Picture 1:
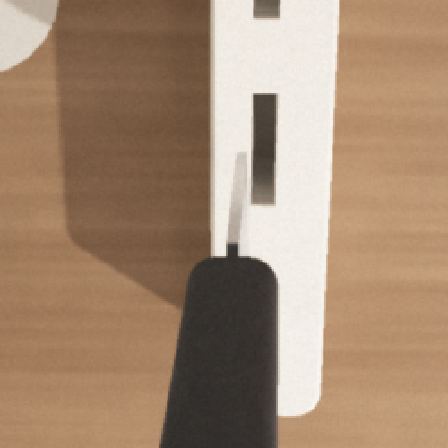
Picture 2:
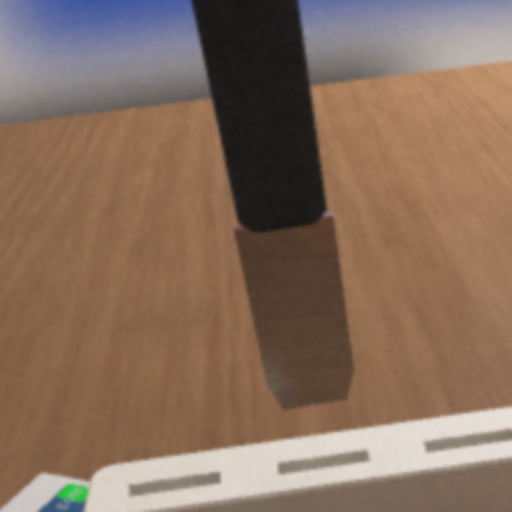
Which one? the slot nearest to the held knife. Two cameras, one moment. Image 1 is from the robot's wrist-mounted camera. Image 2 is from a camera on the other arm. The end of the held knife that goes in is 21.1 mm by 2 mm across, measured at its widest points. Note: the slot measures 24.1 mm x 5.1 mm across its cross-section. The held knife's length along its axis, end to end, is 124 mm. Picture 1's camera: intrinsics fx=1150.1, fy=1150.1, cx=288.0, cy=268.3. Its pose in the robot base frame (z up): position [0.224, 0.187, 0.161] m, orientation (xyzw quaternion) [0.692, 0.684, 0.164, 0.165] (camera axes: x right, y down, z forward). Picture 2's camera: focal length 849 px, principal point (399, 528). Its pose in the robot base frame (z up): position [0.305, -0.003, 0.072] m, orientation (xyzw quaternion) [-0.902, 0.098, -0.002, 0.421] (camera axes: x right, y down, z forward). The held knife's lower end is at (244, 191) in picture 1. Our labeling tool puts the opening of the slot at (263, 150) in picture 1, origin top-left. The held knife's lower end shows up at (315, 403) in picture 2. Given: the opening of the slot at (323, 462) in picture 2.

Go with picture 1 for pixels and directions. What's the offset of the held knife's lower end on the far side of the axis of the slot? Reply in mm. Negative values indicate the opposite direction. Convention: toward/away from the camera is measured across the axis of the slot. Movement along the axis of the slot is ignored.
+1

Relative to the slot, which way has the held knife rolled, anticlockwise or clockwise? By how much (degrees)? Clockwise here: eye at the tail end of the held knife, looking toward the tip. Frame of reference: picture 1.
anticlockwise, 2 degrees
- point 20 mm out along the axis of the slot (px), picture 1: (261, 189)
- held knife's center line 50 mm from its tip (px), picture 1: (232, 321)
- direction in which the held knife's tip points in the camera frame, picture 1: [0.00, -0.45, 0.89]
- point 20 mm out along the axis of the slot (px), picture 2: (312, 396)
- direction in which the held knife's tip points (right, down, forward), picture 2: [0.08, 0.76, 0.65]
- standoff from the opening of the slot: 20 mm
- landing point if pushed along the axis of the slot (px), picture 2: (326, 468)
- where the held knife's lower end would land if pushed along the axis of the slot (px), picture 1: (247, 152)
